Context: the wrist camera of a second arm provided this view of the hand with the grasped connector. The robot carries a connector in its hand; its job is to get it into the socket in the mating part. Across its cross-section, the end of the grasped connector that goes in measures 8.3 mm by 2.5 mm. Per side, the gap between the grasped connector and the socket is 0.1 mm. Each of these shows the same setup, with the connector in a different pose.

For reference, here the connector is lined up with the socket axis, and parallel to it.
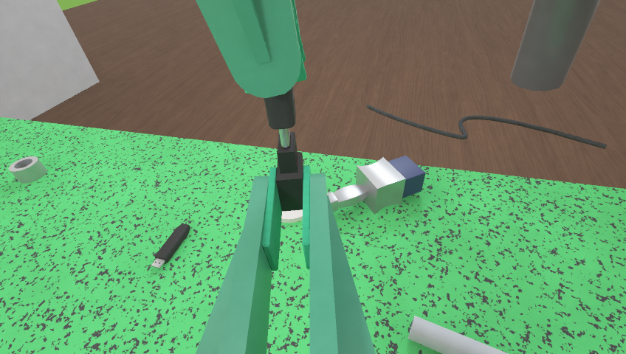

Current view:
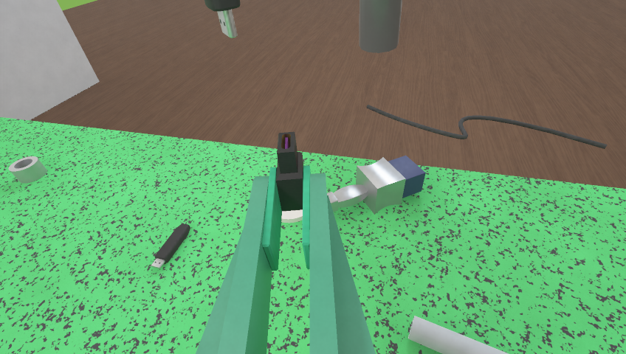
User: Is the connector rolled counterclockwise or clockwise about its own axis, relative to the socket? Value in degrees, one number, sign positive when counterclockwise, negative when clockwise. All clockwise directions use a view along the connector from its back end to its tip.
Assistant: 27

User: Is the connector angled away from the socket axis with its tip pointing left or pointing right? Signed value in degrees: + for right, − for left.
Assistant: 1

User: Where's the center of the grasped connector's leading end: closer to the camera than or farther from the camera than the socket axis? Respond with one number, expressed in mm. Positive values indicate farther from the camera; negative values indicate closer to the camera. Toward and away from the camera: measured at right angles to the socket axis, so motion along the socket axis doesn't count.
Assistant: 16
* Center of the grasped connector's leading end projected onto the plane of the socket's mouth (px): (249, 122)

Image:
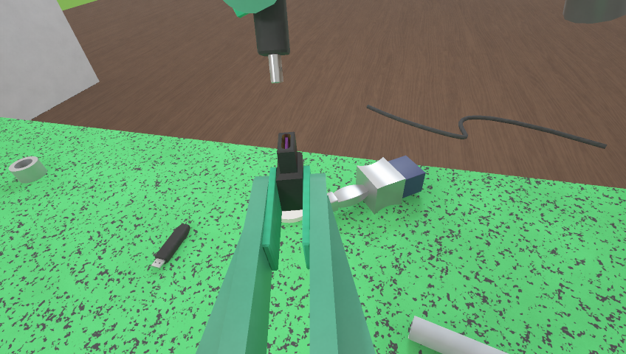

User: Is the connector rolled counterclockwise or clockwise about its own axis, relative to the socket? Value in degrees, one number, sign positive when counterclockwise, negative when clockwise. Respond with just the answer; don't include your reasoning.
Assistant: -2

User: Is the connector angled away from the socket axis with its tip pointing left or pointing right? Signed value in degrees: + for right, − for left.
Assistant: -3

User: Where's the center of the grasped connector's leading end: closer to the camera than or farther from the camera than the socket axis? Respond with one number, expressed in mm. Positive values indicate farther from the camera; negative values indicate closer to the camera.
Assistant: 0
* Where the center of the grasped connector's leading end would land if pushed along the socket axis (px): (286, 140)

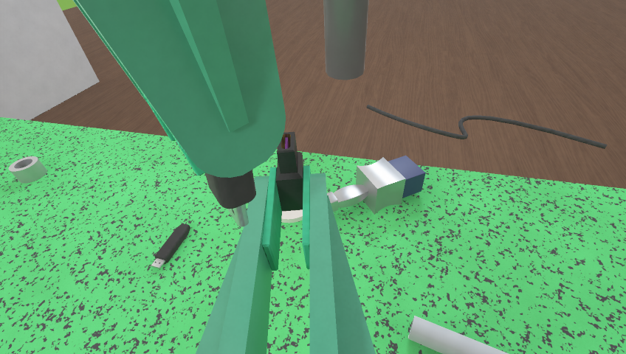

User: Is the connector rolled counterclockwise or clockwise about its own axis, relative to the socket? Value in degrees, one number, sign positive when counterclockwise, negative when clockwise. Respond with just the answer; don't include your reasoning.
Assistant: 31

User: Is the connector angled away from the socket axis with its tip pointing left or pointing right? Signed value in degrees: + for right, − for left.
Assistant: -4

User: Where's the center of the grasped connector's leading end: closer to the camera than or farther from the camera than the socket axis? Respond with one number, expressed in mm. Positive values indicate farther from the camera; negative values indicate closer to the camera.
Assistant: -29
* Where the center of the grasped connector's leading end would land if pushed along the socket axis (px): (239, 219)
